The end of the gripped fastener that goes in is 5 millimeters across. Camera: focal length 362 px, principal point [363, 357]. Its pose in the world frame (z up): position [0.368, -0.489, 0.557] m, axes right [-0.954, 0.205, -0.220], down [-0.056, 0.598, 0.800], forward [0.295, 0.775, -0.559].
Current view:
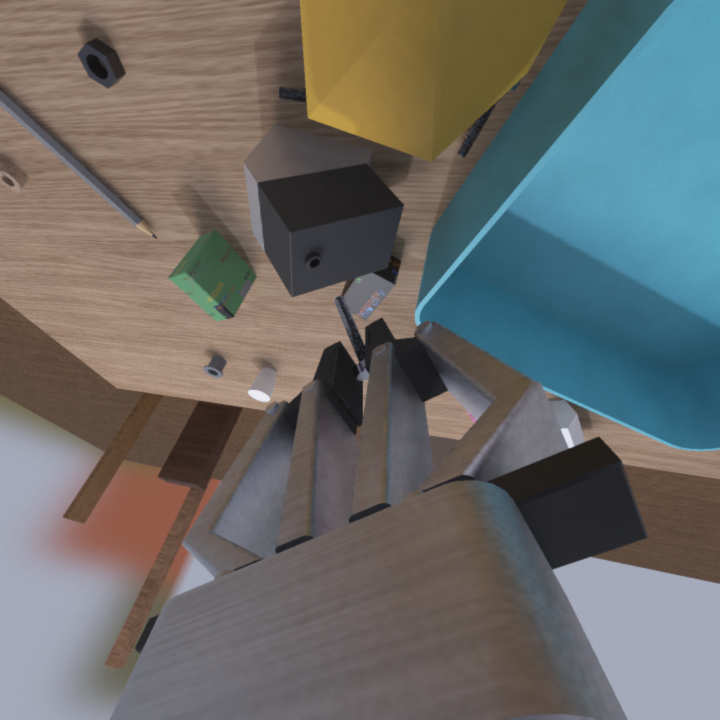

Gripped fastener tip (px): [339, 298]
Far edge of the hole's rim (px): [317, 266]
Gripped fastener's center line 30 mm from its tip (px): [364, 359]
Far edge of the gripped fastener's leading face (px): [340, 301]
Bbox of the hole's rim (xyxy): [309, 258, 320, 267]
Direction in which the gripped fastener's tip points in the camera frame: [-0.36, -0.86, 0.37]
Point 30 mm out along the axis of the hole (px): [346, 309]
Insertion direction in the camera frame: [-0.49, -0.77, 0.41]
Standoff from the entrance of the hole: 24.4 mm
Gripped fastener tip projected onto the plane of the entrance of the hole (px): [313, 261]
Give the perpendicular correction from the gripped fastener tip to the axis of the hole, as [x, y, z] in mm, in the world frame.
[0.1, 1.4, -0.4]
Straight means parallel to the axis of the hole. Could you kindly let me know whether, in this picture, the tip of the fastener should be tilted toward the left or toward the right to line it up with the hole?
The tip should be tilted toward the left.
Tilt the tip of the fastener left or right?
Left
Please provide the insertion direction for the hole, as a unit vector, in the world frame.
[0.64, -0.24, -0.73]
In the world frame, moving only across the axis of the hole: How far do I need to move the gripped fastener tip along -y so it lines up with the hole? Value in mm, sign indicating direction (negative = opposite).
-1.4
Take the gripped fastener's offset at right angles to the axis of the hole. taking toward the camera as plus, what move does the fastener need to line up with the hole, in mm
-1.5 mm
